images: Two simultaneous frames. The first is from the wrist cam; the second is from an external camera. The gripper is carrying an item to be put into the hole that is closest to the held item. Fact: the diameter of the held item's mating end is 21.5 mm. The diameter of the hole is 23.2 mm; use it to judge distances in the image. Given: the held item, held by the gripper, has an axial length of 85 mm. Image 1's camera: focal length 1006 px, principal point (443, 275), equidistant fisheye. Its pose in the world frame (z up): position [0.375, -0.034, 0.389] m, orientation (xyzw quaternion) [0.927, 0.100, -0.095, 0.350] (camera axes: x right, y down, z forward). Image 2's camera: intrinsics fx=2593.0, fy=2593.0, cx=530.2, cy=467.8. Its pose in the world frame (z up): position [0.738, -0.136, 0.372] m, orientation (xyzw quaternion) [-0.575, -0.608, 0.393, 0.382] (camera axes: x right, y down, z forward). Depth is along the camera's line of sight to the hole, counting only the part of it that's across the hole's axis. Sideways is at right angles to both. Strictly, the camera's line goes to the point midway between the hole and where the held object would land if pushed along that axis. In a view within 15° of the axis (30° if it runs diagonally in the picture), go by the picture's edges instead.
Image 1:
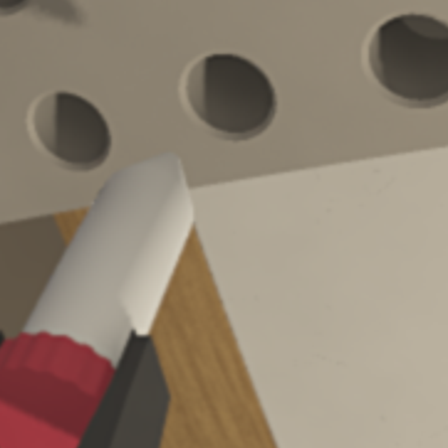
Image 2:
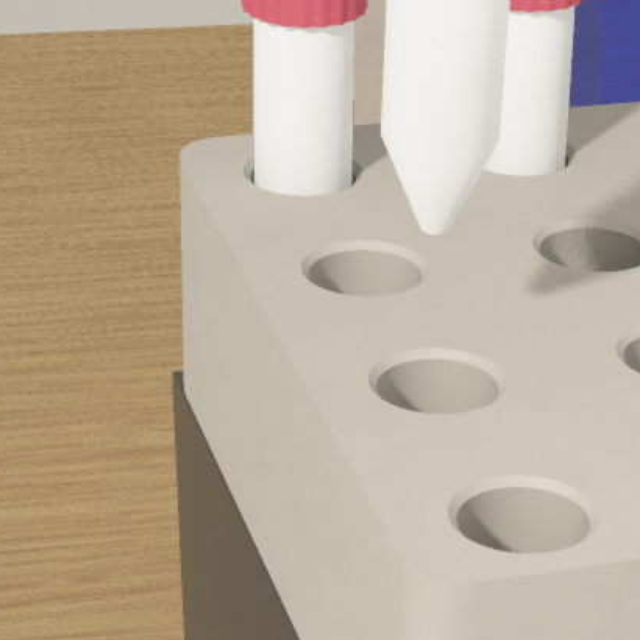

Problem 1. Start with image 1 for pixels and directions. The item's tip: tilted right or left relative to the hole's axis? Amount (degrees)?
left, 4°
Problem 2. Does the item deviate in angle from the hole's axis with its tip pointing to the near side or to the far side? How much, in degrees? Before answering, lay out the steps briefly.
Tip at (169, 161)
50 mm back along its center line: (103, 296)
If it were straight, that would be at (83, 298)
The difference has a component of 10.9 px to the near side
At about 3.41 px/mm, that's 10.9 / 3.41 = 3.2 mm
Its rear end leans asin(3.2 / 50) = 4° that way, so its tip points to the far side
=> far side, 4°
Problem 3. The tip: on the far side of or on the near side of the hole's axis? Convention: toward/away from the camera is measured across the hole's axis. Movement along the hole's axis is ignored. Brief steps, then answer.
Image 1: tip at (169, 161), hole at (226, 97)
Image 2: tip at (434, 227), hole at (437, 380)
Let g be the gap along the axis, d the offset away from image 1's camera, and s the offset to the right in image 1
s ≈ -3.2 mm
In image 1 it looks 19.8 mm out along the axis: 0.57 g + 0.82 d + 0.01 s = 19.8
In image 2 it looks 28.2 mm out along the axis: 0.88 g + 0.25 d - 0.4 s = 28.2
Solving: g = 29.6 mm, d = 3.6 mm
=> far side
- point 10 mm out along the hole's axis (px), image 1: (214, 116)
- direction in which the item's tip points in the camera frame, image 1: [0.05, -0.61, 0.79]
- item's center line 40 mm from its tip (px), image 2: (446, 29)
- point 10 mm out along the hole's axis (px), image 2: (439, 333)
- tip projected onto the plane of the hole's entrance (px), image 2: (429, 368)
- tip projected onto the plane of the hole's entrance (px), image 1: (209, 100)
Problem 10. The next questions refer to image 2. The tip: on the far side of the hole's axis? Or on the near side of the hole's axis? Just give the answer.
far side
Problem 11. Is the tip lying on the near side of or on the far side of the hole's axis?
far side
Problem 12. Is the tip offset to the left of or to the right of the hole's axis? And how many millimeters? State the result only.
left, 1.6 mm
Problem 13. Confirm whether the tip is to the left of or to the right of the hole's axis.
left
